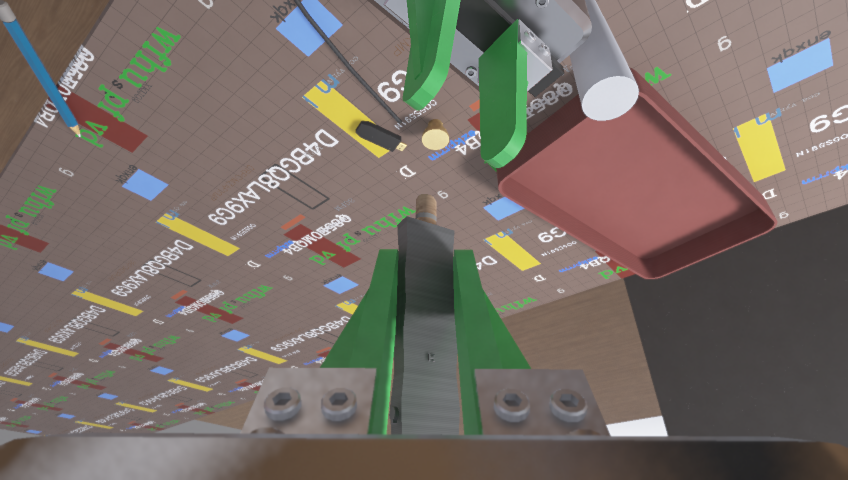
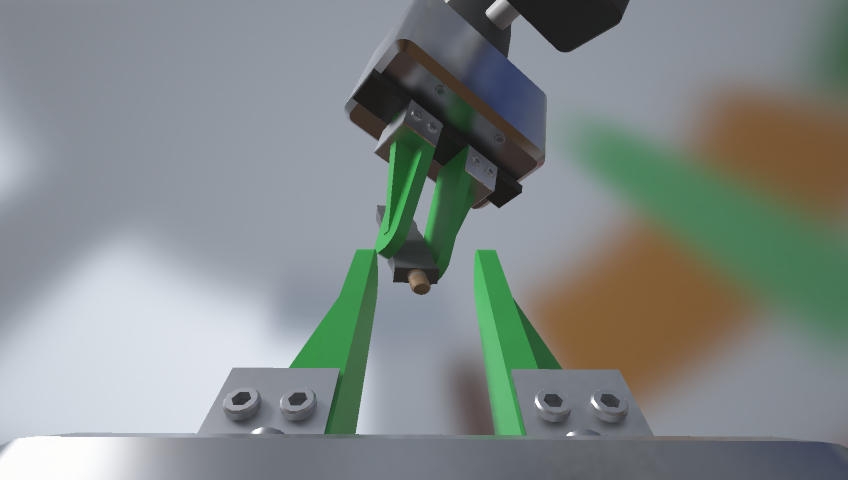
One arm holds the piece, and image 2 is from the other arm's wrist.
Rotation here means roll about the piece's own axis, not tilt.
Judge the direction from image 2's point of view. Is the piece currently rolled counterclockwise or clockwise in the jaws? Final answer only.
Counterclockwise
